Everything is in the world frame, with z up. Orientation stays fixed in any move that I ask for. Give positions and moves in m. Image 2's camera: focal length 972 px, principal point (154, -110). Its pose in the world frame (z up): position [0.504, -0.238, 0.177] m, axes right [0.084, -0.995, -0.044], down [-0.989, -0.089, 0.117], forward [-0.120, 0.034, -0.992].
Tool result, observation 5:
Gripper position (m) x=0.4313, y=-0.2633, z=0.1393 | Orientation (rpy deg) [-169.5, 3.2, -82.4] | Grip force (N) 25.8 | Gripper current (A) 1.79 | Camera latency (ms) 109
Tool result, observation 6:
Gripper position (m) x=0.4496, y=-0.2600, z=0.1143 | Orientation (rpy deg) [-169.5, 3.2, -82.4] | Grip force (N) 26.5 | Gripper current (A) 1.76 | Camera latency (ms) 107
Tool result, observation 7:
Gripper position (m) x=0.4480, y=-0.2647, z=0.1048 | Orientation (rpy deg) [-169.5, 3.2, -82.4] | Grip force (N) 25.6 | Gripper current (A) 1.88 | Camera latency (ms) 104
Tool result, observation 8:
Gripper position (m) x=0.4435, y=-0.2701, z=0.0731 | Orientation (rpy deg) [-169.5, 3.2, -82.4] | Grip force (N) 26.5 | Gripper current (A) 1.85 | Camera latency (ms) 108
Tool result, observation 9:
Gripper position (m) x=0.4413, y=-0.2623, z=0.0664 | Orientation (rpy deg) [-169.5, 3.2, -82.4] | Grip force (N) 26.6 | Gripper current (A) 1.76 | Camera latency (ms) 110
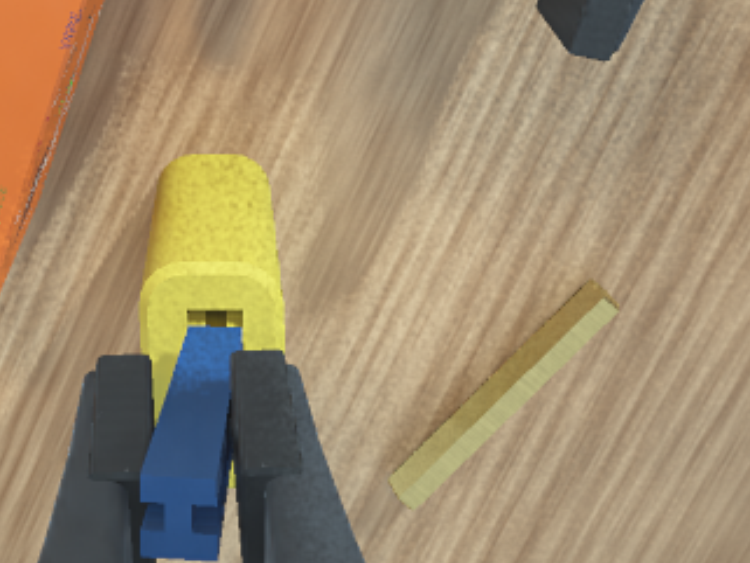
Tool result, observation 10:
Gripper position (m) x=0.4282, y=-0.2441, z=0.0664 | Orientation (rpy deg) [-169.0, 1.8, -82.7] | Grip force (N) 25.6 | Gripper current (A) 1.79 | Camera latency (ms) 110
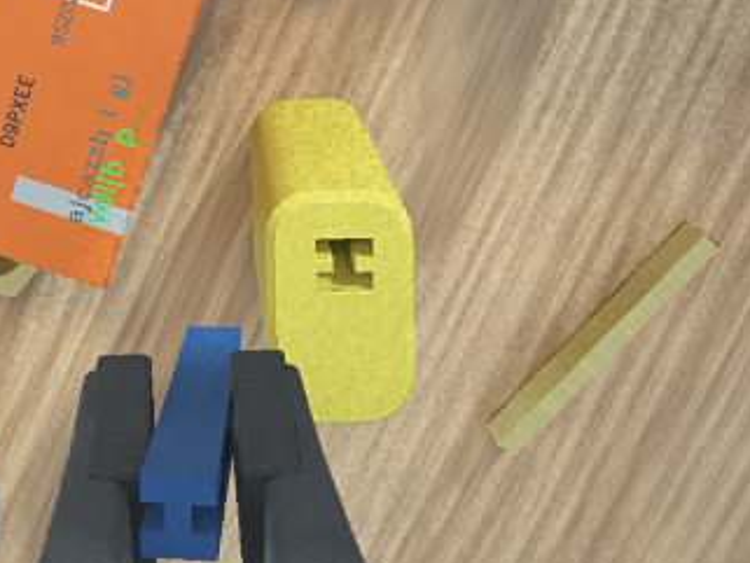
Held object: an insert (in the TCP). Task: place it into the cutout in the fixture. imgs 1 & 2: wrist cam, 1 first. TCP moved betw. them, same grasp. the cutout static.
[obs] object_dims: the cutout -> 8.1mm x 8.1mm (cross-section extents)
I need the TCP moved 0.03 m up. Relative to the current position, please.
x=0.0000, y=0.0000, z=0.0300
